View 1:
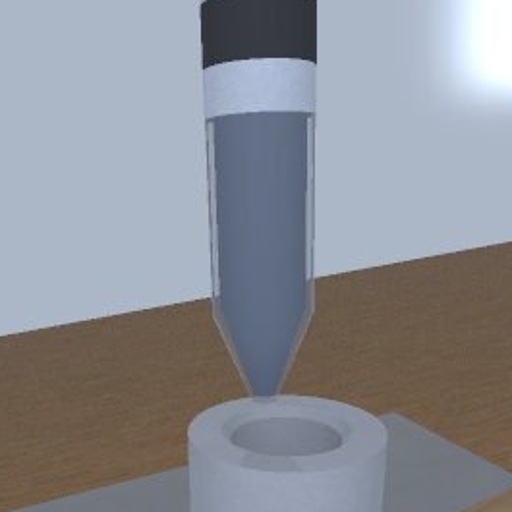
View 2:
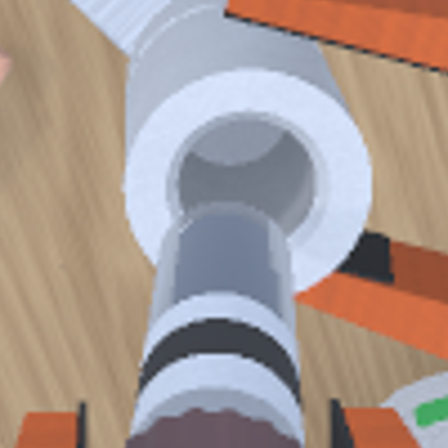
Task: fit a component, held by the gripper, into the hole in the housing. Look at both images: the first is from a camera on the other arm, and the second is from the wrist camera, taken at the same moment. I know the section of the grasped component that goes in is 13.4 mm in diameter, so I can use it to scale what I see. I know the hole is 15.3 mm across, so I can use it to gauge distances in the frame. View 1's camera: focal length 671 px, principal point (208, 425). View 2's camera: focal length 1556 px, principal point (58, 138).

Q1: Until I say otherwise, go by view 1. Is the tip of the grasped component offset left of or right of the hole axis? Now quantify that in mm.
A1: 3.1 mm left
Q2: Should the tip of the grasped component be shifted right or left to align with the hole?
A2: Right
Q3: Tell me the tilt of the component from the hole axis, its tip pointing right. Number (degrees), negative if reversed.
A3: 1.5
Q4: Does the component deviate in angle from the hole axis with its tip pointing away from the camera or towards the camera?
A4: Towards
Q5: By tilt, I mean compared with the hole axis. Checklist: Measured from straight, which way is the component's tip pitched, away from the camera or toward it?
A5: The tip is pitched 3.7° toward the camera.
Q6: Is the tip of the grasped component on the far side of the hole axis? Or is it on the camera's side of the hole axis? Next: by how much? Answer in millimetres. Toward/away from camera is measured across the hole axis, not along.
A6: 1.6 mm to the far side
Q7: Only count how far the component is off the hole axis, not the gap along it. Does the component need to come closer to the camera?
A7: Yes.
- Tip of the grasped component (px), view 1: (264, 399)
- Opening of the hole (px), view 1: (286, 428)
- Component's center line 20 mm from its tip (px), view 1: (261, 251)
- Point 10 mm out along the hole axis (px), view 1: (287, 359)
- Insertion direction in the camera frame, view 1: [0.02, 0.92, 0.38]
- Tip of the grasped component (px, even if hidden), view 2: (226, 221)
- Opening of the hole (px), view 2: (247, 189)
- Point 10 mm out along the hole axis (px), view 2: (254, 220)
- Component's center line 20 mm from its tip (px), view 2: (223, 293)
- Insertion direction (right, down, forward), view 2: [0.05, -0.29, 0.95]
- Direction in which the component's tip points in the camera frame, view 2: [0.12, -0.30, 0.95]
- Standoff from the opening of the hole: 3.6 mm
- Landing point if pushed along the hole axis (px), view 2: (224, 210)
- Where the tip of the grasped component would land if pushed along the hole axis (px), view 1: (263, 423)
